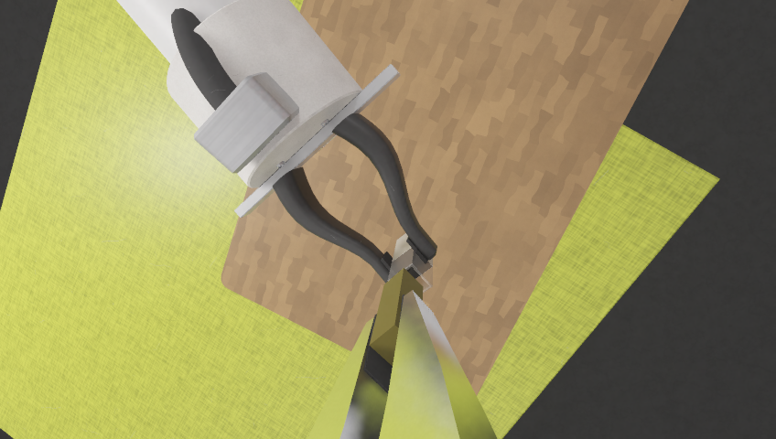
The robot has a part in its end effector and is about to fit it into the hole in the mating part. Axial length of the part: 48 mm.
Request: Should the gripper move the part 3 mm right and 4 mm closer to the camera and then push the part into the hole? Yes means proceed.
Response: No. That move goes the wrong way. Twist the part 4 degrees clockwise, as seen from its tail end. Shift the part 3 mm right and 4 mm farther from the camera. Then slide it straight in.
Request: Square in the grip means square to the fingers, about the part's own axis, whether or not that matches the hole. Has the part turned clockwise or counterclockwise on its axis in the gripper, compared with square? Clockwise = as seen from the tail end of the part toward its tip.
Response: counterclockwise
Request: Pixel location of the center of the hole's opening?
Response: (410, 284)
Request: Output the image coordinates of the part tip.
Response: (403, 285)
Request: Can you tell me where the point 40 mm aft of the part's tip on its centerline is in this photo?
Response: (396, 334)
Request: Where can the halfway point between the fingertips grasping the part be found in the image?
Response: (399, 315)
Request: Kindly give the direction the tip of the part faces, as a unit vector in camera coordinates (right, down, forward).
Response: [0.10, -0.30, 0.95]
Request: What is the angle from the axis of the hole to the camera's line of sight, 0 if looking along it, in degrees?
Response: 28 degrees
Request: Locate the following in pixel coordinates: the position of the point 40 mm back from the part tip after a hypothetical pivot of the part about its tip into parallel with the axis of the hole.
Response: (396, 334)
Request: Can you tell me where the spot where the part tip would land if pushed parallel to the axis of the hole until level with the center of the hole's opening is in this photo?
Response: (404, 277)
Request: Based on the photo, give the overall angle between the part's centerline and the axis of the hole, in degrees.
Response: 0 degrees
